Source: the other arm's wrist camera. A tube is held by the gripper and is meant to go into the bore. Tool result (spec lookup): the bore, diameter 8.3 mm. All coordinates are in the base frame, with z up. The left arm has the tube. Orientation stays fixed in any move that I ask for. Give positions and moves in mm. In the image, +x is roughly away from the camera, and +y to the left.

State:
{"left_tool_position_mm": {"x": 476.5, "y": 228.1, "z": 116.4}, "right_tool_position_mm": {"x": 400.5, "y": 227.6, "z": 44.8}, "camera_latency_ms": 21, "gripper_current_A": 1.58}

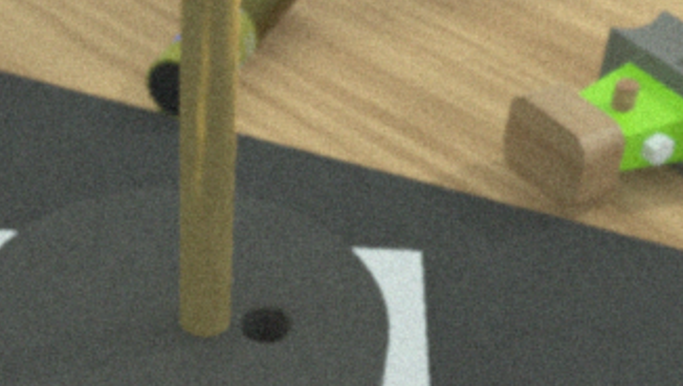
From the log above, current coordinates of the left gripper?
{"x": 476.5, "y": 228.1, "z": 116.4}
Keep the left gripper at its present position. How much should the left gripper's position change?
{"x": 0.0, "y": 0.0, "z": 0.0}
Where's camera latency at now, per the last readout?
21 ms
